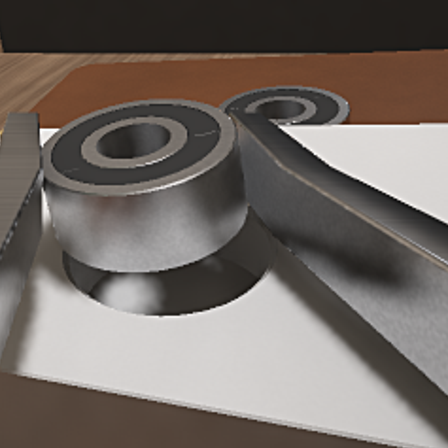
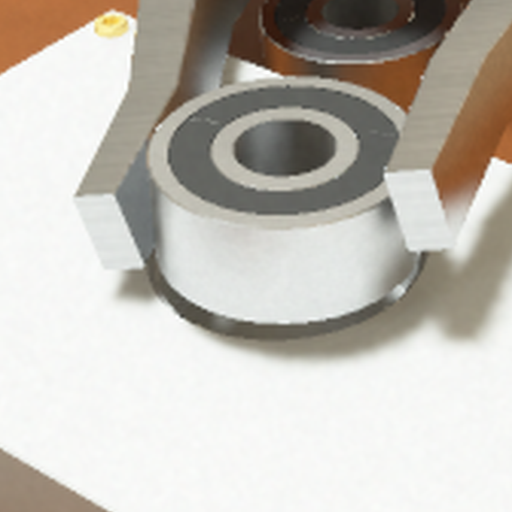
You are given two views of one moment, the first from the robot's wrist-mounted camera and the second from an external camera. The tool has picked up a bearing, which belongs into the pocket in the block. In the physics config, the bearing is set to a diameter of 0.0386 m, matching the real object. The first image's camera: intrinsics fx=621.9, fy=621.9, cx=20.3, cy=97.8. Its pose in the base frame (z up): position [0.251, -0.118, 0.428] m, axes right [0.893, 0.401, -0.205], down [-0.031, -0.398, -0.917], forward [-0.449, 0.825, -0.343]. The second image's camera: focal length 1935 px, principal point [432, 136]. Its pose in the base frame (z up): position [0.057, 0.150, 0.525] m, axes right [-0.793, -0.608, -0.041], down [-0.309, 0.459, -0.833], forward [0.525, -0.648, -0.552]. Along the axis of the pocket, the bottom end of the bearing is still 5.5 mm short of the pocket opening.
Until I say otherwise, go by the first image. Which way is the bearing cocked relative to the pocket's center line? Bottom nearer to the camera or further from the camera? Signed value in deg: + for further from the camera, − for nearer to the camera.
1
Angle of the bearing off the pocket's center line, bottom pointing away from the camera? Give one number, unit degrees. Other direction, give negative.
1
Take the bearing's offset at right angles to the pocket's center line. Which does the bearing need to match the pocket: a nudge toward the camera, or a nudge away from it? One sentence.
It needs a nudge toward the camera.
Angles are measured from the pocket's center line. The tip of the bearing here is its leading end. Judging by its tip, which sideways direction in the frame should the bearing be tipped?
Left
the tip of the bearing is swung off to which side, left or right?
right
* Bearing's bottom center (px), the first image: [147, 210]
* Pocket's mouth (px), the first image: [164, 243]
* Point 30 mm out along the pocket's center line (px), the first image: [144, 106]
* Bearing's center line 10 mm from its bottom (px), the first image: [138, 168]
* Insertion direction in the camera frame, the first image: [0.20, 0.92, 0.34]
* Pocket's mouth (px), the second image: [288, 250]
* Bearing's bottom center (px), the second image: [289, 239]
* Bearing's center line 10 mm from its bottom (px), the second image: [286, 183]
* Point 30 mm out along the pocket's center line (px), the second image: [270, 80]
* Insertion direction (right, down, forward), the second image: [0.04, 0.83, 0.55]
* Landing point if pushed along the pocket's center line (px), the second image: [292, 269]
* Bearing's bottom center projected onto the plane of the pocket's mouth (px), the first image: [151, 233]
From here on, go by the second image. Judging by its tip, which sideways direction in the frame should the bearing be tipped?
Right
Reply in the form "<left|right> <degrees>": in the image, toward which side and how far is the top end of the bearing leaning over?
right 2
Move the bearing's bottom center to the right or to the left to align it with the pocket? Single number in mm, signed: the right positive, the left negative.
0
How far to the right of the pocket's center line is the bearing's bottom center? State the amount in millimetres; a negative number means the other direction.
0
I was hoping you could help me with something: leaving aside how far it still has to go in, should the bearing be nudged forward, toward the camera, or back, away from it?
back
